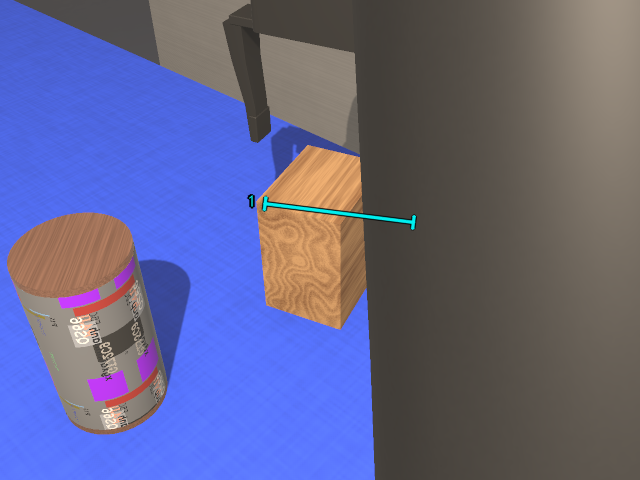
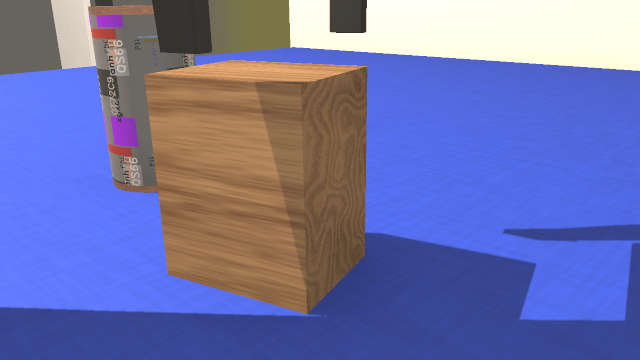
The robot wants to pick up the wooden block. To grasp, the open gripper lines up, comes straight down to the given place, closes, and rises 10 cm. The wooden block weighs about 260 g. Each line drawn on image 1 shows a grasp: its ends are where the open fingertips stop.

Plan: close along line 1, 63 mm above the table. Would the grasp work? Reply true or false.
true
